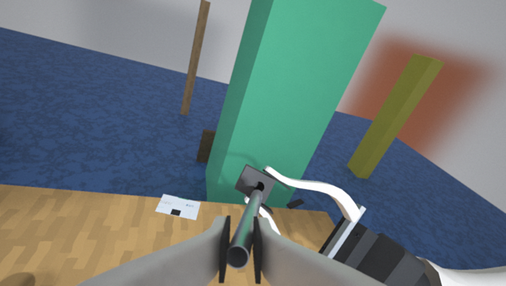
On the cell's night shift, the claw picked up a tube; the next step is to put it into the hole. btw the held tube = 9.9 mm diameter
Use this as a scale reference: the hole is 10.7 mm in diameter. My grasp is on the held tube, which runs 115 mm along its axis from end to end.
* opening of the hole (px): (259, 187)
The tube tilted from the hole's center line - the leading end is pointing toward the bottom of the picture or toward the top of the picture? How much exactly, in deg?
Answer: 2° up
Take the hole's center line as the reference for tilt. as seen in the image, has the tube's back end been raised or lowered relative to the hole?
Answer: it's been lowered.
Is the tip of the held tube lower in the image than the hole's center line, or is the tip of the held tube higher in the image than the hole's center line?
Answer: lower
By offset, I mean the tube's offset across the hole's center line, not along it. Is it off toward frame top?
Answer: No
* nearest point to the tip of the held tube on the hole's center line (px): (260, 190)
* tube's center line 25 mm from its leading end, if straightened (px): (258, 201)
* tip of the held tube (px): (256, 195)
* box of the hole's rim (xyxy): [253, 181, 264, 192]
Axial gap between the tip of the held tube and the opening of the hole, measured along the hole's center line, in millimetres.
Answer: Hard to tell when looking along the axis: about 12 to 36 mm. A side view would help.
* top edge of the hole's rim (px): (259, 181)
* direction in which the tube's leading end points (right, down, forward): [0.09, 0.00, 1.00]
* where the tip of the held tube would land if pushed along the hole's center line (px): (255, 191)
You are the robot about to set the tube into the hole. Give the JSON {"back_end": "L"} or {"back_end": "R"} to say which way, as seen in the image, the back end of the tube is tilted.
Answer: {"back_end": "L"}
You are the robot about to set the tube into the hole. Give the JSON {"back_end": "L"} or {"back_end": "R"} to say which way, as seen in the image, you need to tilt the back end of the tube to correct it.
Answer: {"back_end": "R"}
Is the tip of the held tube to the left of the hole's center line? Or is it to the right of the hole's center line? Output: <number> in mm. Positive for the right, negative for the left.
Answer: -3
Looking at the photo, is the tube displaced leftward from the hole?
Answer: Yes
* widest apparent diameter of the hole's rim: 11 px
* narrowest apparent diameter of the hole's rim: 11 px
